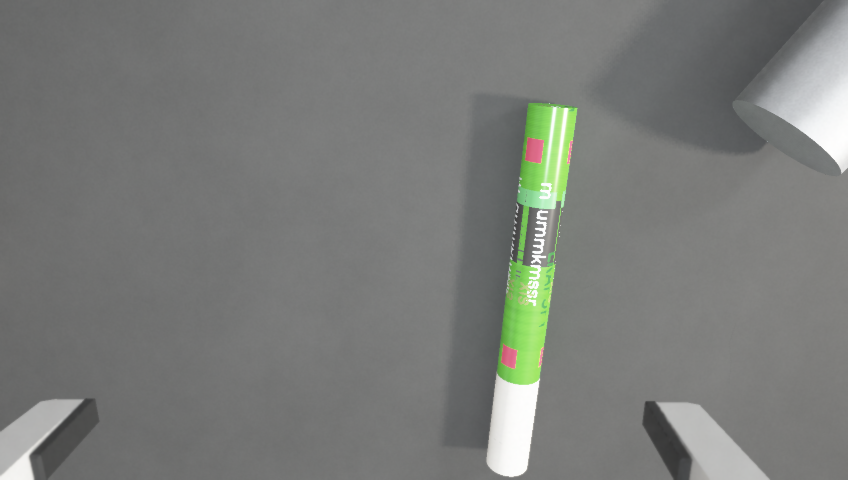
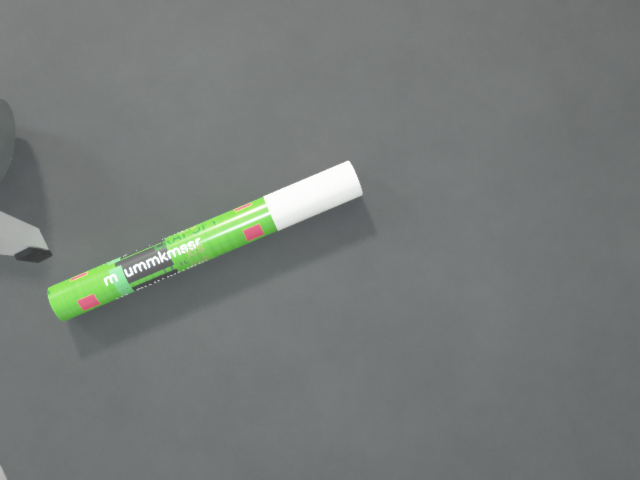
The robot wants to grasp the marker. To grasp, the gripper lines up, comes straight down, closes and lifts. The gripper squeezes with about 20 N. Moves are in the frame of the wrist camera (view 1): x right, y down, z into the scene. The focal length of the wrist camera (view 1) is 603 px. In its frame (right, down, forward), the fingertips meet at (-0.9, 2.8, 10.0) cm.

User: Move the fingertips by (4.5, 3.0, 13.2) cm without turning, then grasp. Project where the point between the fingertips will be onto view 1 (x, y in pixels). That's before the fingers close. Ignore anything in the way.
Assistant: (516, 391)

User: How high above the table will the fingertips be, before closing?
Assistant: 0.7 cm

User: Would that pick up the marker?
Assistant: Yes.
